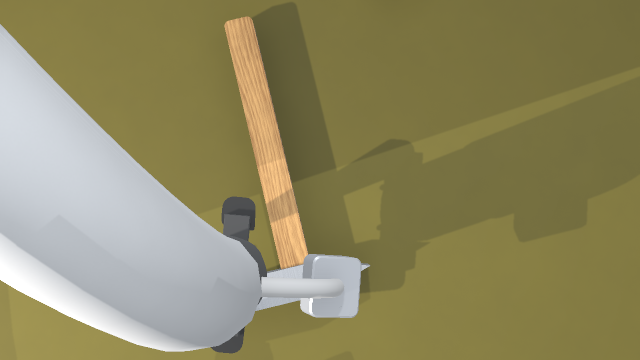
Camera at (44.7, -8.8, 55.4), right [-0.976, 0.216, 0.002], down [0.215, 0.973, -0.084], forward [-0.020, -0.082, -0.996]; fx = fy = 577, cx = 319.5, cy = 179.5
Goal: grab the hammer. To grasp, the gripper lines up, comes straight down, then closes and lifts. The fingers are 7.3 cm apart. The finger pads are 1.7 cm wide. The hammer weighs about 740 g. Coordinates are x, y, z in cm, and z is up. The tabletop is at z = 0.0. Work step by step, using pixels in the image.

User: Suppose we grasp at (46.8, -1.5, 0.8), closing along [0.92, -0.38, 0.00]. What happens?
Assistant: Open fingertips: (274, 303) and (351, 317)
Their height above the table: 0.8 cm
Way in: a finger hits the hammer at (268, 307).
Answer: A finger hits the hammer on the way in.
